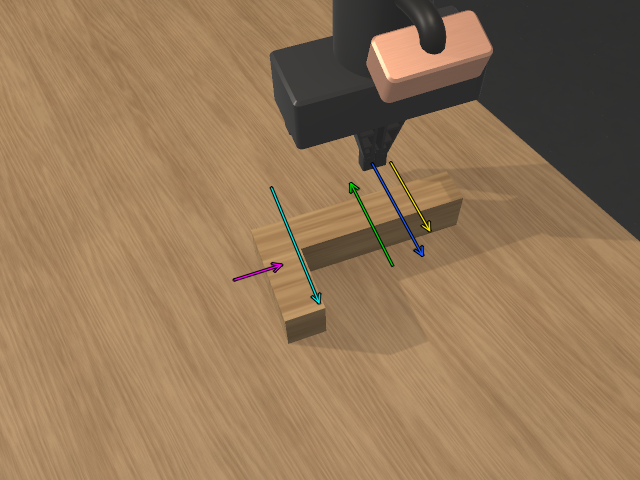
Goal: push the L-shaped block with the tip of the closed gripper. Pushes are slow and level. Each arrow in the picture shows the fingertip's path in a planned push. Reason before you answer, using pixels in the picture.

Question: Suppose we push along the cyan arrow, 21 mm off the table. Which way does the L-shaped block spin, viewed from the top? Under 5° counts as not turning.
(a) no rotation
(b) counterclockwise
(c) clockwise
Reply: Center of mass: (343, 243)
Path: (271, 187) to (319, 302)
Looking along the push, its line passes 34 mm right of the center of mass.
Pushing on the right turns it counterclockwise.
Answer: b
